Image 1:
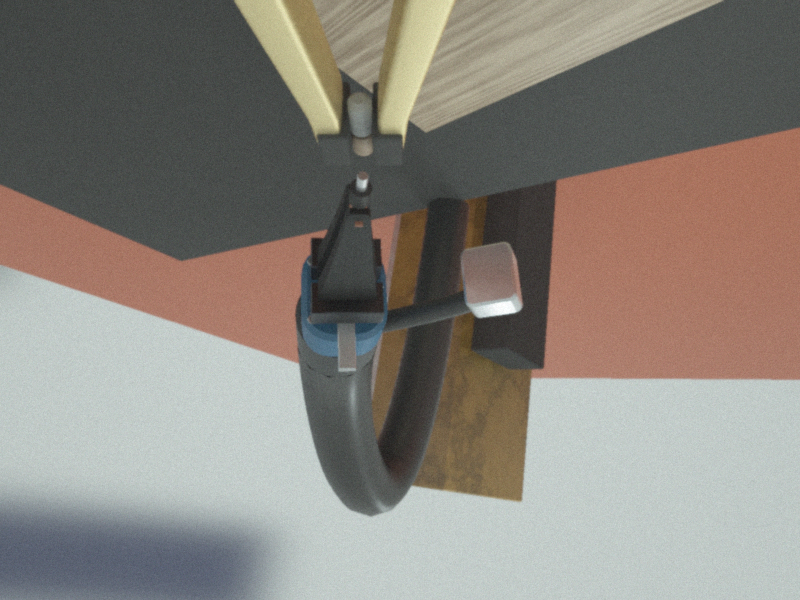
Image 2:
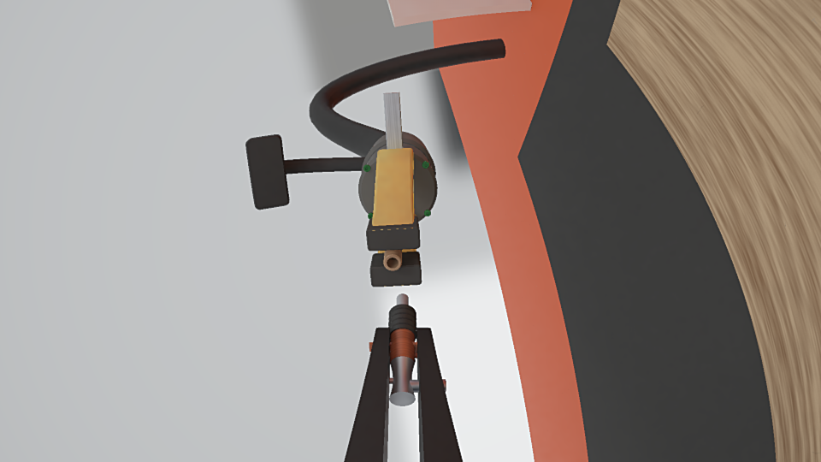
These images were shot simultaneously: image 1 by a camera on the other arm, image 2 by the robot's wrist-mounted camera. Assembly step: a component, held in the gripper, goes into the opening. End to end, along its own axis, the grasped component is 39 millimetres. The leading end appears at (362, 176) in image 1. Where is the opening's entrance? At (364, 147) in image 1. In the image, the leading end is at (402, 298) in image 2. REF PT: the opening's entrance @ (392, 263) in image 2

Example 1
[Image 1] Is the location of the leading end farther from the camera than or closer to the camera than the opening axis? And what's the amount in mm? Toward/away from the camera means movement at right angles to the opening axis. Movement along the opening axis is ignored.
Farther, 3.9 mm
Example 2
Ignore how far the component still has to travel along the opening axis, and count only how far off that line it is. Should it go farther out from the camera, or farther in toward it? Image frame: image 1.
Farther in toward the camera, 3.9 mm.
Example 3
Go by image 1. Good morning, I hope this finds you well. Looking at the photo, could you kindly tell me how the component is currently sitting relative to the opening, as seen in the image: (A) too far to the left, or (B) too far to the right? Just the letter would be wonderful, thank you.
A
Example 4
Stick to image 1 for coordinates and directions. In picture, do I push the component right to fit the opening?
Yes
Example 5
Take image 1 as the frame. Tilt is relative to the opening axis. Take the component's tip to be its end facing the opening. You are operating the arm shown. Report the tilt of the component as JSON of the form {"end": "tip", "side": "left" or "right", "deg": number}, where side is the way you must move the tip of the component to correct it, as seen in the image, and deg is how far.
{"end": "tip", "side": "left", "deg": 8.3}
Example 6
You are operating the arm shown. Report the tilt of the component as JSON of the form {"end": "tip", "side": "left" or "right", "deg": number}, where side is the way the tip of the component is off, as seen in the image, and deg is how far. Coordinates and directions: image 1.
{"end": "tip", "side": "right", "deg": 8.3}
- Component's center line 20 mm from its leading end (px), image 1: (358, 203)
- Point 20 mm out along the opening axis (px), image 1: (367, 180)
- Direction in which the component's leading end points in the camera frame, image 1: [0.14, -0.34, -0.93]
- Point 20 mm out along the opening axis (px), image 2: (391, 288)
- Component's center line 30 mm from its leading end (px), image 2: (402, 370)
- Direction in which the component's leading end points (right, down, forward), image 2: [0.00, -0.46, 0.89]
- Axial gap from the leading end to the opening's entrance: 23.2 mm
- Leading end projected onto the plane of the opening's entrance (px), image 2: (402, 266)
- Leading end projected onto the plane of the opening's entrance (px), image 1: (358, 138)
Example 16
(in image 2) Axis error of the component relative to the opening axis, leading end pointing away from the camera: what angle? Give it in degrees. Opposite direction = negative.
-8.3
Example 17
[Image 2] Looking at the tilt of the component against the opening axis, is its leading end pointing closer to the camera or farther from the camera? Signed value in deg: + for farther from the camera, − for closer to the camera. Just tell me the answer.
-8.3
